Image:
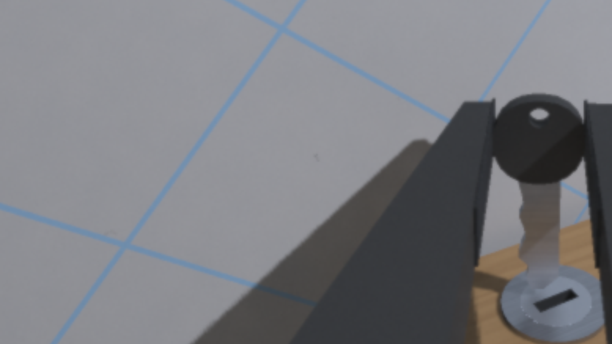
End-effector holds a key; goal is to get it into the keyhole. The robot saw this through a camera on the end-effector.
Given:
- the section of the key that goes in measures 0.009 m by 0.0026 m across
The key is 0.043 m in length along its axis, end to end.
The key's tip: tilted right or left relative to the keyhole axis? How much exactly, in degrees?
Right, 1 degree
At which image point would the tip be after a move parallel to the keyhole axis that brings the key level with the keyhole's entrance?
(536, 293)
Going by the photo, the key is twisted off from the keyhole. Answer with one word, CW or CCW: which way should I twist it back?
CCW
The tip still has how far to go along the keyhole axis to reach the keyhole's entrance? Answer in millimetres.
2.1 mm
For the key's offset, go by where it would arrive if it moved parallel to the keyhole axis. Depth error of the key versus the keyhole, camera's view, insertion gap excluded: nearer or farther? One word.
farther
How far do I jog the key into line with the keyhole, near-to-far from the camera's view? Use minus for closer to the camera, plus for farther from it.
-2.0 mm
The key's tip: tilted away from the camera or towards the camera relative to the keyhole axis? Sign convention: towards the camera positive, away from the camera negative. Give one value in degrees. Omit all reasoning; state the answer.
0
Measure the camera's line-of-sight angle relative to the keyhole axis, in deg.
50 degrees
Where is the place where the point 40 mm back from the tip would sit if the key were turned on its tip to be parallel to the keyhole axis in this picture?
(541, 112)
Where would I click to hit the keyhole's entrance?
(556, 300)
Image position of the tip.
(537, 284)
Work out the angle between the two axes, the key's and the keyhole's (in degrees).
1 degree
